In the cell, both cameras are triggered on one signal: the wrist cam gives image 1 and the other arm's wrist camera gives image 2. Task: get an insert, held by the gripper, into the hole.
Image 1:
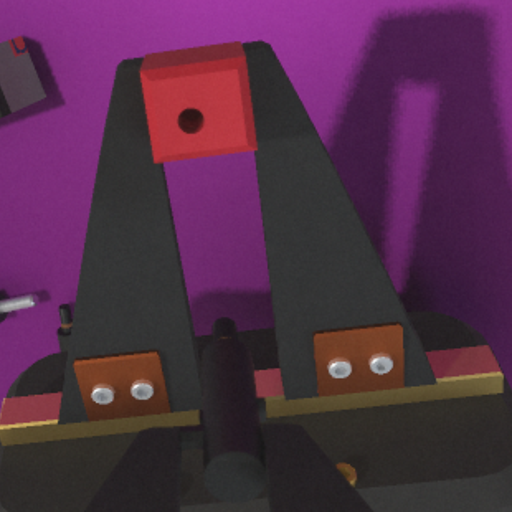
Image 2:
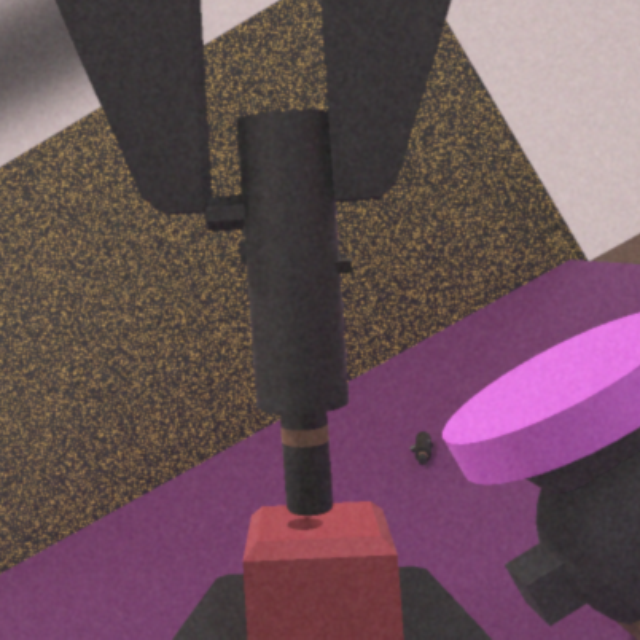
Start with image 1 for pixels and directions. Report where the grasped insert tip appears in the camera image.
(224, 327)
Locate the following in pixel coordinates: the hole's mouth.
(191, 121)
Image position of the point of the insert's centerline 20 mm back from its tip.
(230, 416)
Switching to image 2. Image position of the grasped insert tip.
(310, 507)
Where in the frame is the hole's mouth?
(305, 523)
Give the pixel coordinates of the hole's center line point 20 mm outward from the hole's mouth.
(293, 350)
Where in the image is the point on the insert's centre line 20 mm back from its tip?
(292, 252)
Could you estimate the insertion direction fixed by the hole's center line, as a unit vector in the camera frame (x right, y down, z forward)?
[0.07, 1.00, -0.03]
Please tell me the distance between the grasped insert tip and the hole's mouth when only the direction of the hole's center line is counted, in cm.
1.10 cm
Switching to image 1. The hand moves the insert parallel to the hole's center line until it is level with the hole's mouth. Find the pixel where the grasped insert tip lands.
(221, 293)
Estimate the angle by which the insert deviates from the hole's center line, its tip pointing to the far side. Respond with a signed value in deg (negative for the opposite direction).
-4
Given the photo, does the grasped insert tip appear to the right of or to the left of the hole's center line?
right
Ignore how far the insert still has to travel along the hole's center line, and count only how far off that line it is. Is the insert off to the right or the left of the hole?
It's off to the right.
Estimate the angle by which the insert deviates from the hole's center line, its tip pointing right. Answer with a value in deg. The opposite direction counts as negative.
0
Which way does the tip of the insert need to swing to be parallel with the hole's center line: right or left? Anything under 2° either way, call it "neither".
neither
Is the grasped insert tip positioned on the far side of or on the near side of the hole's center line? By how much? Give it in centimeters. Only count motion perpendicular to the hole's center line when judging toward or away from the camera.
far side, 2.94 cm
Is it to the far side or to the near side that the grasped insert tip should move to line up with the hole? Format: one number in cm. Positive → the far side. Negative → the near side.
-2.94
